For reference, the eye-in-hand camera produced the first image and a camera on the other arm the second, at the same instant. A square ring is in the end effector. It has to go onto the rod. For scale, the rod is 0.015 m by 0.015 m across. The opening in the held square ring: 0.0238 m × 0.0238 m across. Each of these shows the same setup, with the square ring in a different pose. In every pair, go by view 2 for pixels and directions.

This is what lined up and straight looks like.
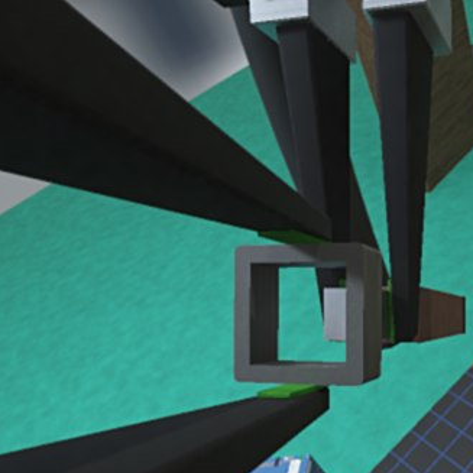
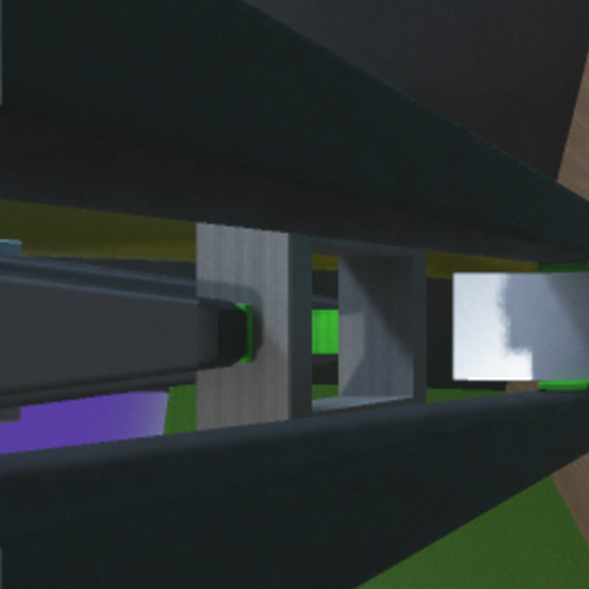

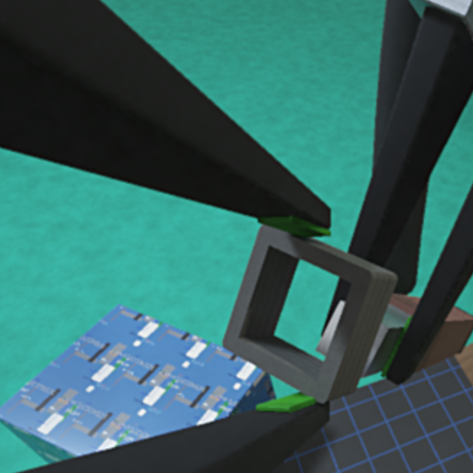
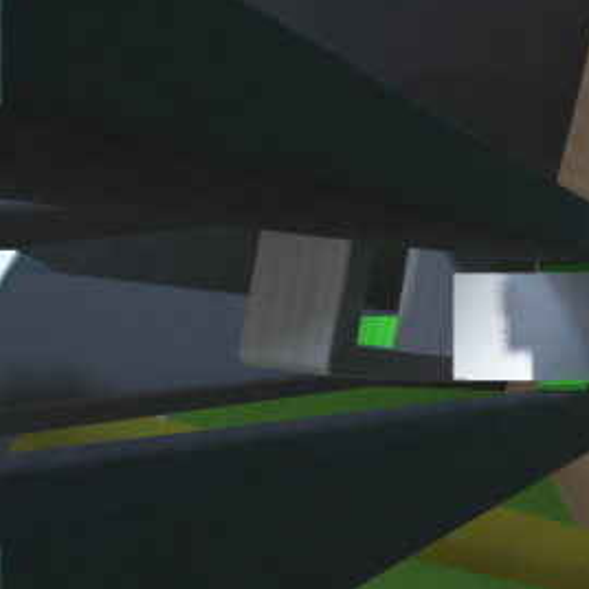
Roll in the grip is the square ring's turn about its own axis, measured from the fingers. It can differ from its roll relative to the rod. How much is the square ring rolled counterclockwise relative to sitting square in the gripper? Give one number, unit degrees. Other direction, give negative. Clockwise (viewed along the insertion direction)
-23
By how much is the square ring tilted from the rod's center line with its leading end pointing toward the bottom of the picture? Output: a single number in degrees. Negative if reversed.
7
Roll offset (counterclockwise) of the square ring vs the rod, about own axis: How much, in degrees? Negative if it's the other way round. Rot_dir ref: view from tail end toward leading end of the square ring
5
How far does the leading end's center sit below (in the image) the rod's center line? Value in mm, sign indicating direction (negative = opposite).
-8
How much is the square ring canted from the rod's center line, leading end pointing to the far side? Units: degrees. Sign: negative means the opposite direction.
-6
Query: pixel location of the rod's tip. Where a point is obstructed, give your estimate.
(480, 326)
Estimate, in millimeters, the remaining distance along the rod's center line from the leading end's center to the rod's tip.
5 mm
